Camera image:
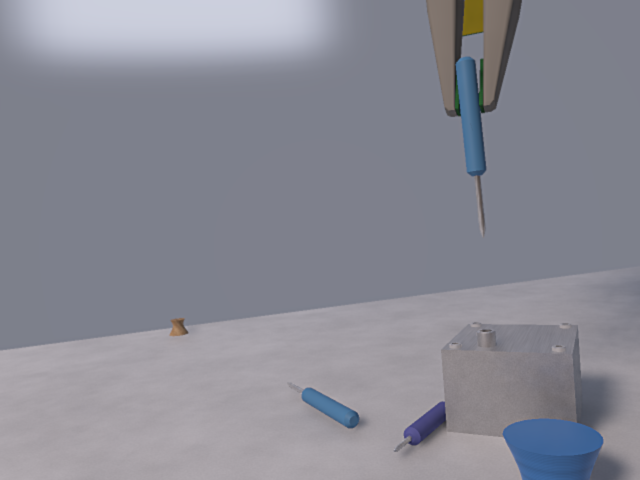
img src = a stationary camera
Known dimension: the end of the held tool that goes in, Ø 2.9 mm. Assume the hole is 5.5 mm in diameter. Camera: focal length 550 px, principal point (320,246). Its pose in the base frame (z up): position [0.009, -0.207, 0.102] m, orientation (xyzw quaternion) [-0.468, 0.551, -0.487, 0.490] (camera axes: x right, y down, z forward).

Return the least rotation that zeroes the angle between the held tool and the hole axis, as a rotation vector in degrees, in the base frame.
[1, -1, 0]
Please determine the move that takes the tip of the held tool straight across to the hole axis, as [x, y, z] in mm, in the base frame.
[1.4, 1.5, 0.0]
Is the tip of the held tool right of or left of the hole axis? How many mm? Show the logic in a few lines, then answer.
Bottom at (483,237), hole at (485,330)
Gap along the axis ≈ 43.1 mm
Pushed straight in, it lands at (490,330)
Its miss has a component of 4.2 px right
Scale that way ≈ 2.25 px/mm
Offset = 4.2 / 2.25 = 1.9 mm
Final answer: 1.9 mm right
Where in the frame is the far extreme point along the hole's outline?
(485,329)
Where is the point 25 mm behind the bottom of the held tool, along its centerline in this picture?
(477,183)
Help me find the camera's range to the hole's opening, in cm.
27.0 cm
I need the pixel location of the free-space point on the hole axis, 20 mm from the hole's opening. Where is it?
(482,287)
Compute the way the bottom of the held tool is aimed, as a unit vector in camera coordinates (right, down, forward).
[0.11, 0.99, 0.02]
